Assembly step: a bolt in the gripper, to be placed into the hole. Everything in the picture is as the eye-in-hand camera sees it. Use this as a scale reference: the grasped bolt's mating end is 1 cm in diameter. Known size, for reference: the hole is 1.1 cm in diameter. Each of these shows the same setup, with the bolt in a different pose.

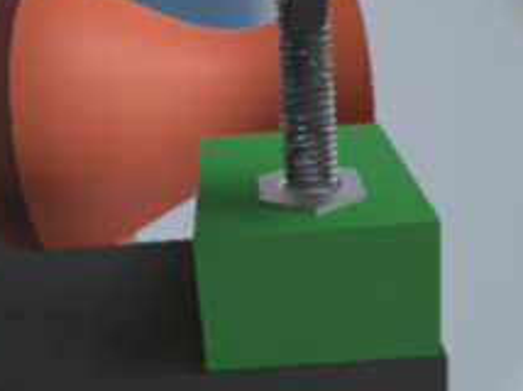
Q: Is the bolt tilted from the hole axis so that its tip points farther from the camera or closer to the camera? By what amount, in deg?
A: Closer, 5°
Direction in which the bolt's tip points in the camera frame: [0.08, 0.97, 0.23]

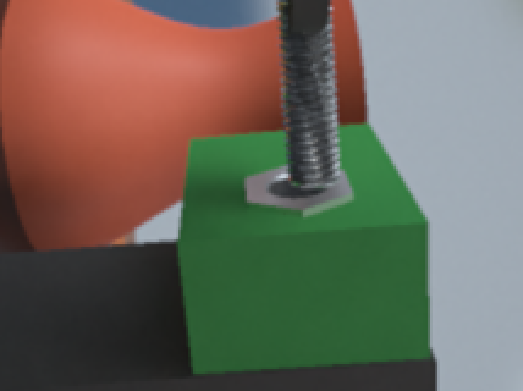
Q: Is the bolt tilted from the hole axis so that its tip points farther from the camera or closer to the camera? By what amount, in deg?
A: 0°
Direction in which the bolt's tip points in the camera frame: [0.10, 0.95, 0.31]

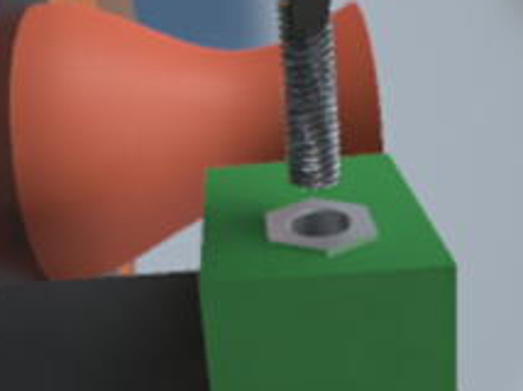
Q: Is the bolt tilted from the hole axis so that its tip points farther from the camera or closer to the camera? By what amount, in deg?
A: 0°
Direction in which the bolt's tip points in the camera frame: [0.10, 0.95, 0.30]
